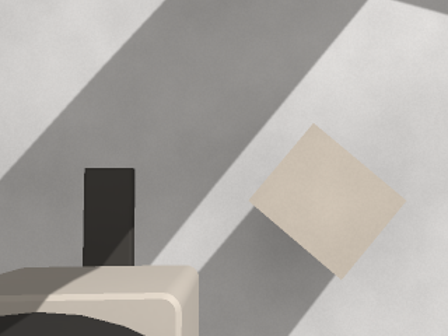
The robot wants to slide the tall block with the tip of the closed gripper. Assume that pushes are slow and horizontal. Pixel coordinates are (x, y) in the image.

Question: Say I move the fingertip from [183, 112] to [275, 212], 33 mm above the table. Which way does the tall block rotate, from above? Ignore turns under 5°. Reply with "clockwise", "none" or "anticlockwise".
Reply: anticlockwise
